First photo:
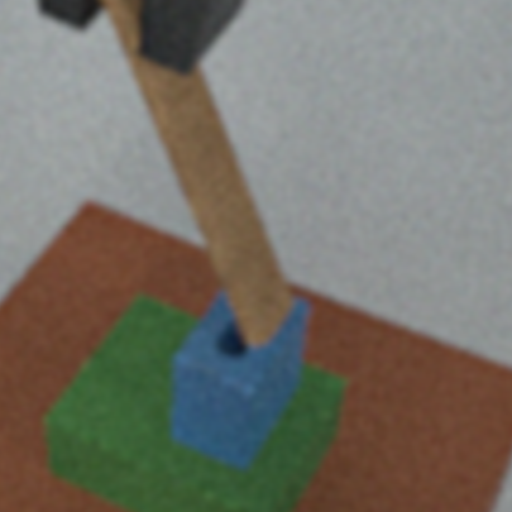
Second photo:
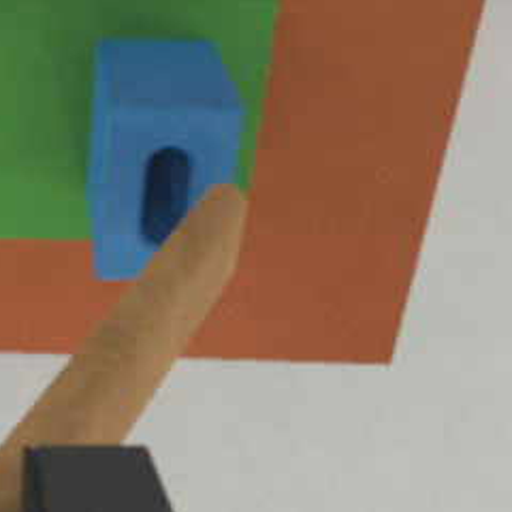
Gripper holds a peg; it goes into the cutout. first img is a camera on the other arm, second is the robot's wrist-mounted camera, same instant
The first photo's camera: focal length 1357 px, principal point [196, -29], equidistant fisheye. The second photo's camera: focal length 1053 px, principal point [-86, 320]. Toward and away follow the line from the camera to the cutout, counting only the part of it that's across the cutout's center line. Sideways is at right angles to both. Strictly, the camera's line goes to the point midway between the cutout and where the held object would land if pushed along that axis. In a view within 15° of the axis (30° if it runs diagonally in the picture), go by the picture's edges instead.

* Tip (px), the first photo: [270, 320]
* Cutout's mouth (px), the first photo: [243, 328]
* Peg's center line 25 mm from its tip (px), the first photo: [226, 214]
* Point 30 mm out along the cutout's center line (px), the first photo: [252, 220]
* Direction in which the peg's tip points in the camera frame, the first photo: [0.33, 0.87, 0.37]
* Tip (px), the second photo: [218, 234]
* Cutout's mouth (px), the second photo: [166, 199]
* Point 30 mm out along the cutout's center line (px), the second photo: [197, 324]
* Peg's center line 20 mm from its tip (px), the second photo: [166, 306]
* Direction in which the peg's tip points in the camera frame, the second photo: [0.50, -0.45, 0.74]
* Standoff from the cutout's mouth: 7.1 mm
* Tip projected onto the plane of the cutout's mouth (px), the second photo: [210, 208]
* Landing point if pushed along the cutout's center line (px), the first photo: [267, 344]

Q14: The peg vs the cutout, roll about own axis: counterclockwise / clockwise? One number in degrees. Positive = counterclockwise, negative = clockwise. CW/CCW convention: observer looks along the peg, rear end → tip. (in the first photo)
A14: -2

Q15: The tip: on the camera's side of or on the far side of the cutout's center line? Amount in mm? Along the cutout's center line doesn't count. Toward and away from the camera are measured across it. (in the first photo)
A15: 3.3 mm to the camera's side

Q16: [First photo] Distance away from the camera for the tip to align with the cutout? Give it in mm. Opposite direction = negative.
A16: 3.3

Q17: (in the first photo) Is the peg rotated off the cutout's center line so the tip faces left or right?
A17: Right

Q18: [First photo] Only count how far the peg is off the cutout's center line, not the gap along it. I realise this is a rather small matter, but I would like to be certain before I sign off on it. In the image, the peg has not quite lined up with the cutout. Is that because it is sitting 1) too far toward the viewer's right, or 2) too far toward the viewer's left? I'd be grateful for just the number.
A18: 1

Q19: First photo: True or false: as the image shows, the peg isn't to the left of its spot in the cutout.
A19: True

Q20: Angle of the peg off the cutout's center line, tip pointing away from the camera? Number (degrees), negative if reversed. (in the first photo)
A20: -11

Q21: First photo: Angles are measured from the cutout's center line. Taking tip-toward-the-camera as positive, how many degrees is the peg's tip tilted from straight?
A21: 11 degrees

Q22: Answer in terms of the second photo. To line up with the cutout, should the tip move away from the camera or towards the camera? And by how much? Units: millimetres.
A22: 3.1 mm towards

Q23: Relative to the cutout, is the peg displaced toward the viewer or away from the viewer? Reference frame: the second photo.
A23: Away from the viewer
